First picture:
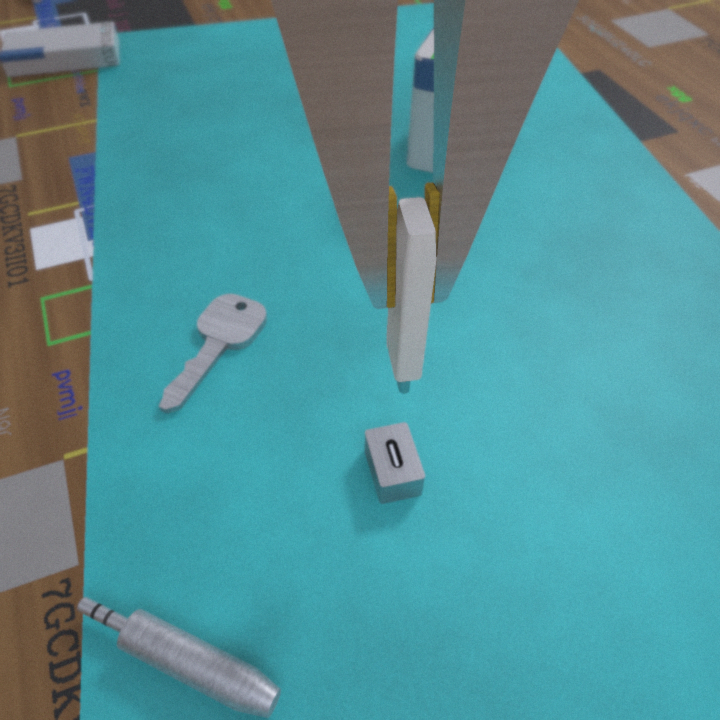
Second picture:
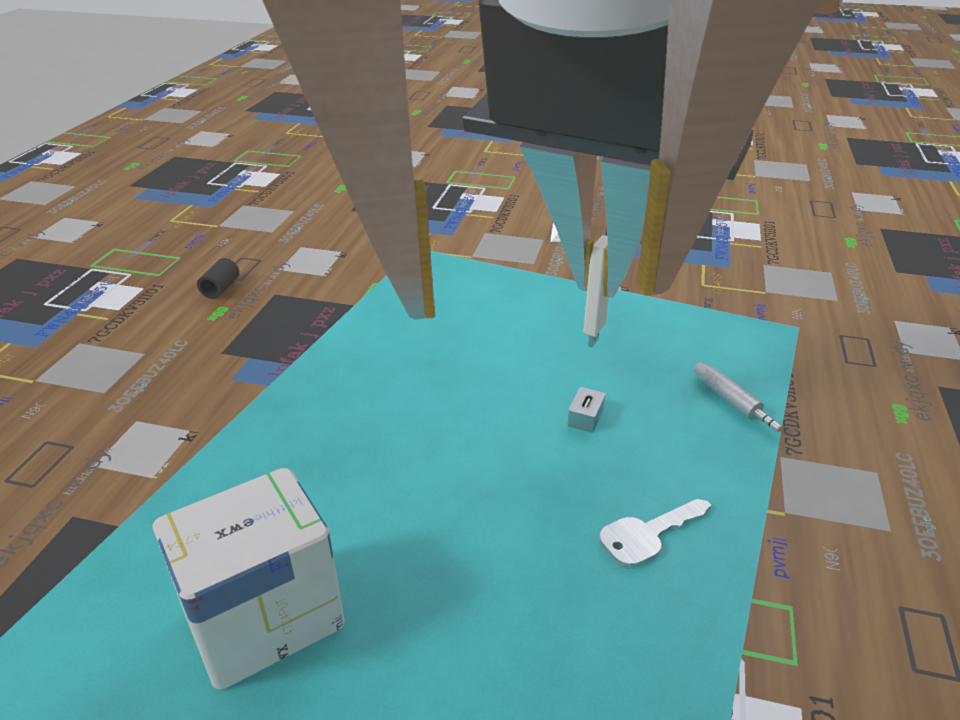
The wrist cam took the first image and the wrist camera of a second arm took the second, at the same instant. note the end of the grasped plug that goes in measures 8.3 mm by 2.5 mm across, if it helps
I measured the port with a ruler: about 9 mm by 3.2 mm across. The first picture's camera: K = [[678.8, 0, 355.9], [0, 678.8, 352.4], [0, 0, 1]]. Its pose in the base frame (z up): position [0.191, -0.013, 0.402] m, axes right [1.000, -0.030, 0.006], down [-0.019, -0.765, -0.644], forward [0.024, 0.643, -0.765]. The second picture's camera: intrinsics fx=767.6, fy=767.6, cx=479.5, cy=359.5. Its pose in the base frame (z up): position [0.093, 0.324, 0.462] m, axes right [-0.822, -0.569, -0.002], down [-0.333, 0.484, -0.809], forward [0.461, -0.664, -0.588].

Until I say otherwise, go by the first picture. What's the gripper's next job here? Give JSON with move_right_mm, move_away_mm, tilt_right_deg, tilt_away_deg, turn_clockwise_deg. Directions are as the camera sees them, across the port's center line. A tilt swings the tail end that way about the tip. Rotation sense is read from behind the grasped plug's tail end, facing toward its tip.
{"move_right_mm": -0.1, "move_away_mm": 0.0, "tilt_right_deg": 0, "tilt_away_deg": 0, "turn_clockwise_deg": -5}

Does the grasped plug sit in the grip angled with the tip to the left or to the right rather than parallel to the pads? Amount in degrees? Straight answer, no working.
0 deg
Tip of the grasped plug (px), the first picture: [401, 379]
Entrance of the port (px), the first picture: [394, 453]
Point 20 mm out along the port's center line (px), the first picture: [398, 409]
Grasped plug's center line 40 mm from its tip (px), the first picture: [414, 245]
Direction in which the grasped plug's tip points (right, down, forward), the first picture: [-0.01, 0.64, 0.77]
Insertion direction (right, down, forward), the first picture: [-0.01, 0.64, 0.77]
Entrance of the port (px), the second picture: [587, 401]
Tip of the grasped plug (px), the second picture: [593, 342]
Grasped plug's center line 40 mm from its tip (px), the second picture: [602, 257]
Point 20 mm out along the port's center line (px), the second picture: [591, 365]
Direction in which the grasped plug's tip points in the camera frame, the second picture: [0.00, 0.81, 0.59]
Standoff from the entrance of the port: 31.6 mm
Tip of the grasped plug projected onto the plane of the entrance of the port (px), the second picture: [587, 401]
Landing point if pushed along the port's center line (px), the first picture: [394, 453]
